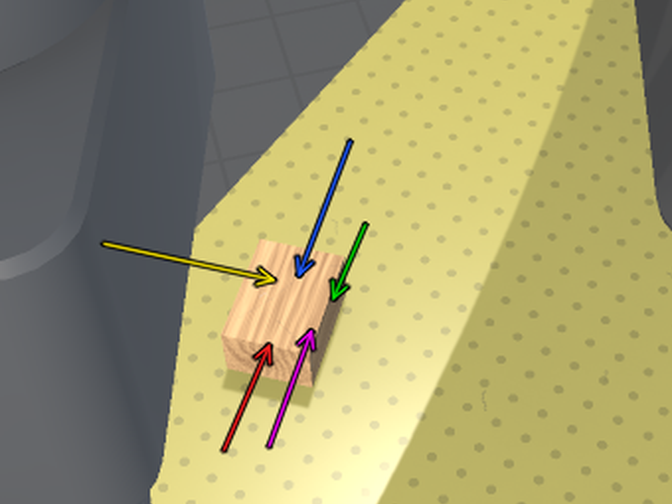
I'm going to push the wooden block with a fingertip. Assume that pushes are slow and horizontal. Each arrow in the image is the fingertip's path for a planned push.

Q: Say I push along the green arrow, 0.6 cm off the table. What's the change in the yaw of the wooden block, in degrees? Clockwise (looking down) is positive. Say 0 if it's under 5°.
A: 24
